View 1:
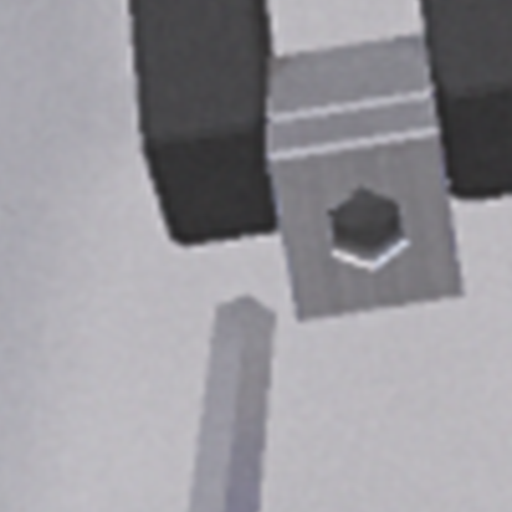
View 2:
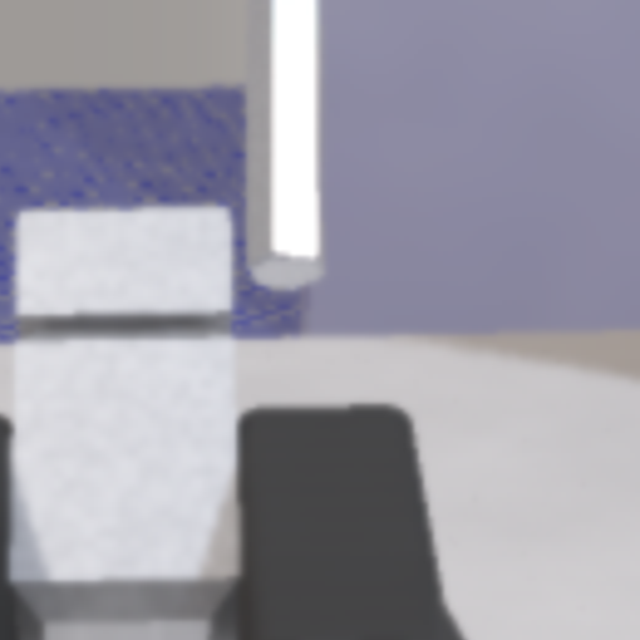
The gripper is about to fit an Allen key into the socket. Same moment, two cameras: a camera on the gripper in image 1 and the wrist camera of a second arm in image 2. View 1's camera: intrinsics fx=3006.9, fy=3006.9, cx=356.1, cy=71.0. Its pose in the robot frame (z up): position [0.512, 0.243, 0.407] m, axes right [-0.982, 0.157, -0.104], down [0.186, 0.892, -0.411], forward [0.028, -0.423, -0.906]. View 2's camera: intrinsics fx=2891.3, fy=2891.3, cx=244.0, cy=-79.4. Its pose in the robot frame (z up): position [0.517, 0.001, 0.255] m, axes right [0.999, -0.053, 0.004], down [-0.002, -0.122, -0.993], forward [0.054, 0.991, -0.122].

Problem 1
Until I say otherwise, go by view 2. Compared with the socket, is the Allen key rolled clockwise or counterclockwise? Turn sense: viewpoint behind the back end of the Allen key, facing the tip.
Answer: Clockwise
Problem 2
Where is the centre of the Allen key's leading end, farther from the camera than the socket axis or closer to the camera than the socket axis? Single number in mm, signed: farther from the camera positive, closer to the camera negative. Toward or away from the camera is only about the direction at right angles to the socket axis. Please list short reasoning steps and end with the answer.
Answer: View 2: tip at (285, 273), socket at (126, 259)
View 1: tip at (244, 324), socket at (366, 228)
Let g be the gap along the axis, d the offset away from view 2's camera, and s the offset to the right in view 2
s ≈ 9.3 mm
In view 2 it looks -0.9 mm out along the axis: 0.87 g - 0.49 d + 0.02 s = -0.9
In view 1 it looks 6.0 mm out along the axis: 0.36 g + 0.93 d + 0.07 s = 6.0
Solving: g = 1.6 mm, d = 5.1 mm
Answer: 5.1
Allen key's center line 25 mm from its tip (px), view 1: (226, 484)
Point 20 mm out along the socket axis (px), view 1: (375, 341)
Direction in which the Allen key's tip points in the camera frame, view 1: [0.01, -0.31, 0.95]
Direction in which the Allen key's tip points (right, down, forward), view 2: [-0.01, 0.81, -0.58]
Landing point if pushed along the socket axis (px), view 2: (286, 298)
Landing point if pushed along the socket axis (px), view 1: (244, 315)
